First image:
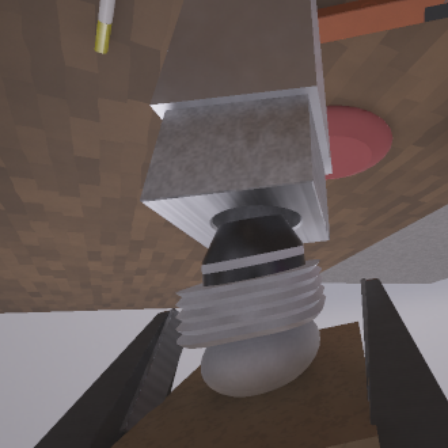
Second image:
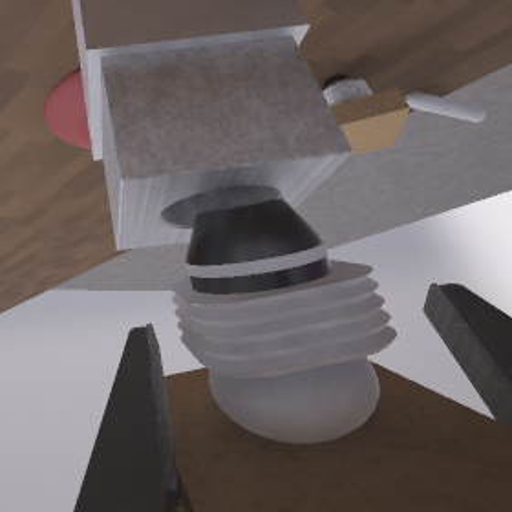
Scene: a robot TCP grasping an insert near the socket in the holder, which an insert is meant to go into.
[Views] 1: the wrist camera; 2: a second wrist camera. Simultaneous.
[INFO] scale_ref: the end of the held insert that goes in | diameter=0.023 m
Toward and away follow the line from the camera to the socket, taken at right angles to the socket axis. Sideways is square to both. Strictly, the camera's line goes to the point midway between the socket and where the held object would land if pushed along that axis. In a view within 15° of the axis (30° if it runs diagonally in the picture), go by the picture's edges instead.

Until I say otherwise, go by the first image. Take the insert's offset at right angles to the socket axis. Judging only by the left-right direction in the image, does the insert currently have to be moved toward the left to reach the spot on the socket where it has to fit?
No

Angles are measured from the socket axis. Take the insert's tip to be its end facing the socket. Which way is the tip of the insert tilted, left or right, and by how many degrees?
Left, 9 degrees

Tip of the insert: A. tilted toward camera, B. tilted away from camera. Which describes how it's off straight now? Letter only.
A

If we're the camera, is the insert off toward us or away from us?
toward us

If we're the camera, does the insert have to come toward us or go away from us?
away from us

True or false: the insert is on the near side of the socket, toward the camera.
True
